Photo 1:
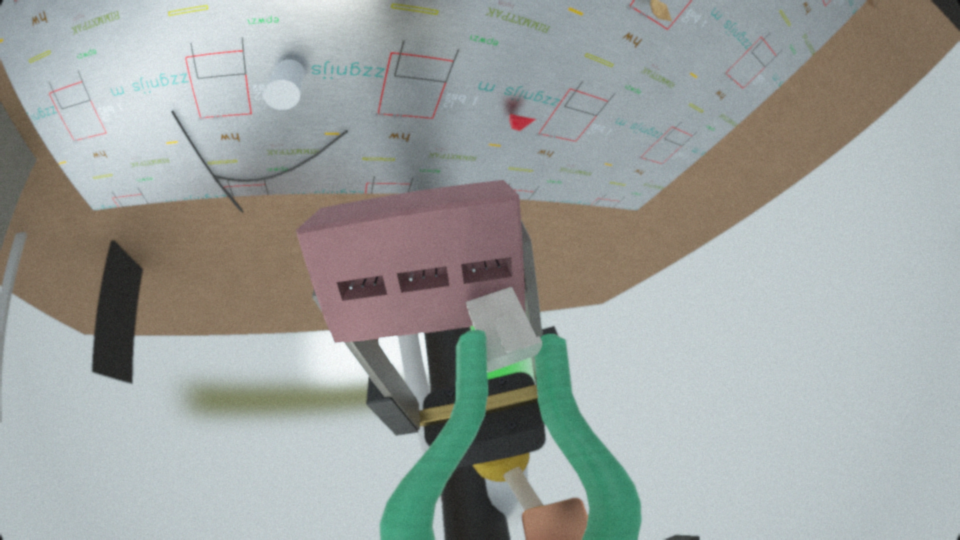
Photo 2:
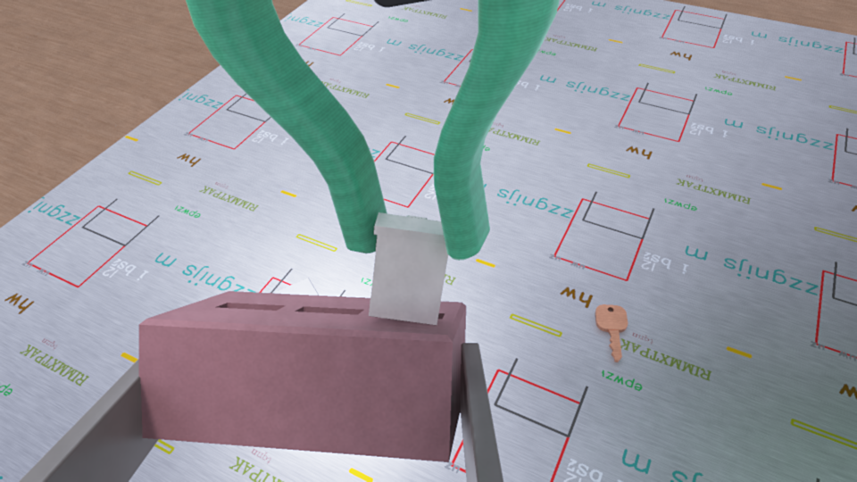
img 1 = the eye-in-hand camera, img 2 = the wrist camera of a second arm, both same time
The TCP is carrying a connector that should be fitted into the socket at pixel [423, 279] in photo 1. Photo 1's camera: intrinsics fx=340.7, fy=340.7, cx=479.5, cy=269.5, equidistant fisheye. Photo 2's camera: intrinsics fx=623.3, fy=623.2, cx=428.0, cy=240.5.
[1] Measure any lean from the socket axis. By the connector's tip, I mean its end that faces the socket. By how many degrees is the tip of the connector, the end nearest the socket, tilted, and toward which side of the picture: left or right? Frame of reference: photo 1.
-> 9.3° to the left
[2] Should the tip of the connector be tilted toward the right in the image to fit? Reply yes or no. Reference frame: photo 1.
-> yes
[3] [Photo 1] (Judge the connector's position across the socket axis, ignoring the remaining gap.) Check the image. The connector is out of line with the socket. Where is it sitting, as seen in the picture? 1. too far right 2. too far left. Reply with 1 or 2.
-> 1
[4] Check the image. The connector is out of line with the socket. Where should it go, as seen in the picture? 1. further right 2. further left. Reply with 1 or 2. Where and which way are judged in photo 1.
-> 2
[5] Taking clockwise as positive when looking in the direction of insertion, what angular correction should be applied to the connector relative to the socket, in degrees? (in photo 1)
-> 6.6°
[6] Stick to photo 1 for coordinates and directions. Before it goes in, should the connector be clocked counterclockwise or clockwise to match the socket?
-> clockwise
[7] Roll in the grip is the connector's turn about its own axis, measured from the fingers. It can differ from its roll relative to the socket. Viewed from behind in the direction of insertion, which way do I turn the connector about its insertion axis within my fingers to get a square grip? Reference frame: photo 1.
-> Clockwise
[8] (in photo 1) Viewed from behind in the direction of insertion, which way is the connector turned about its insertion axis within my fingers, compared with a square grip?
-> Anticlockwise
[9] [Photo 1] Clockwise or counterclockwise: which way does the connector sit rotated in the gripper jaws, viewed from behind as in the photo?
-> Counterclockwise
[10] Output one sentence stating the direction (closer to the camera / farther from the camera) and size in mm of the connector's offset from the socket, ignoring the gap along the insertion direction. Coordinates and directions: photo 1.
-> The connector is 9 mm farther from the camera.
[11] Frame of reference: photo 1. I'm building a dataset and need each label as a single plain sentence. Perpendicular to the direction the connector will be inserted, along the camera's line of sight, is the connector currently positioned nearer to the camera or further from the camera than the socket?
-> It is positioned further from the camera.
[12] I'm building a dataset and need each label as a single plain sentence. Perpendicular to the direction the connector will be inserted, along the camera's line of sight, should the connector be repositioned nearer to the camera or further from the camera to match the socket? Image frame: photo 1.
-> It should be repositioned nearer to the camera.
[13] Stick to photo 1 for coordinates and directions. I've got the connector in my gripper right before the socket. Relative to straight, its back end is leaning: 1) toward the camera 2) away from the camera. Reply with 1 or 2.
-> 2
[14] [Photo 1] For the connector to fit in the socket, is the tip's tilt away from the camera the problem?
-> No
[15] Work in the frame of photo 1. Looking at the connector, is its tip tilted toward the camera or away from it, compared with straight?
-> toward
